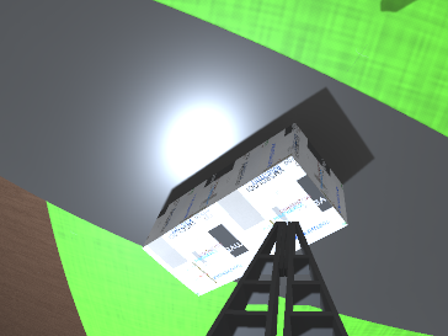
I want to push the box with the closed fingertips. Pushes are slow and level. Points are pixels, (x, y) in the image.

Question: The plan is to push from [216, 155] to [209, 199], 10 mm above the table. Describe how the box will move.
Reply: It slides, and turns counterclockwise by about 10° (seen from above).
